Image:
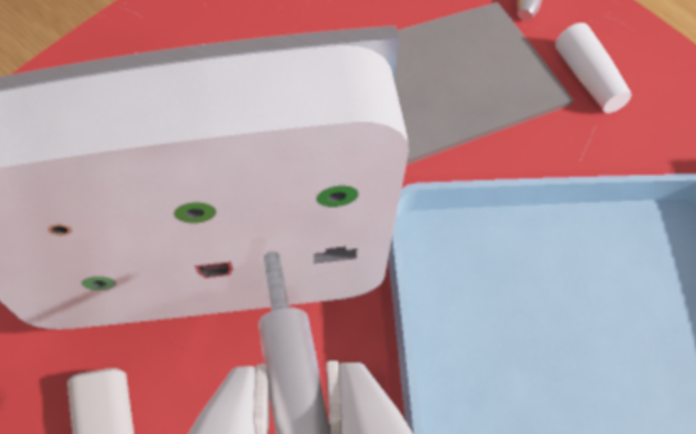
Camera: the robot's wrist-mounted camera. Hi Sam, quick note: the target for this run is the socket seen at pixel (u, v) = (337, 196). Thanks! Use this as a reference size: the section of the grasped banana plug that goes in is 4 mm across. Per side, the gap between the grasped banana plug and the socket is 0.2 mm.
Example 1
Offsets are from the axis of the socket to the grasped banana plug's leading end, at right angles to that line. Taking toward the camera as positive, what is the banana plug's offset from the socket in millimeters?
-4.1 mm

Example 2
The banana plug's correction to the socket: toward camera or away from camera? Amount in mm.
Toward camera, 4.1 mm.

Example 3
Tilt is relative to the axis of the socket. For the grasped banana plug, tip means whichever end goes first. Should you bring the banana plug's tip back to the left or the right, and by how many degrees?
The right, 4°

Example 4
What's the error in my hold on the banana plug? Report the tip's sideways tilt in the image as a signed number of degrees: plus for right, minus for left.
-4°

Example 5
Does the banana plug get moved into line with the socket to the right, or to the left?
right

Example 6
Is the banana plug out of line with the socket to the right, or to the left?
left

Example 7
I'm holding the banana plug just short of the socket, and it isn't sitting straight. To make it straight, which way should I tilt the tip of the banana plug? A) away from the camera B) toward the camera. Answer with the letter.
B
